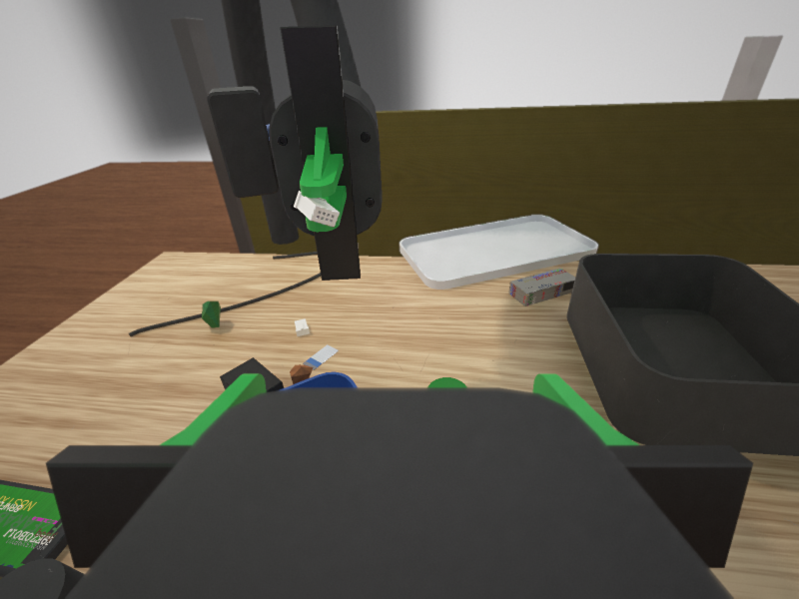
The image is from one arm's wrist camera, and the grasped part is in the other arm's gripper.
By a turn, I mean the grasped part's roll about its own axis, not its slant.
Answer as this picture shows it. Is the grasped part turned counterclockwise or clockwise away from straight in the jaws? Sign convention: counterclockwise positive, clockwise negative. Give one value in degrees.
-30
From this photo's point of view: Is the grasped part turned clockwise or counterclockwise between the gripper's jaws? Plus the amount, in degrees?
30° clockwise
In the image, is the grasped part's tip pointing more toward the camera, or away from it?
toward
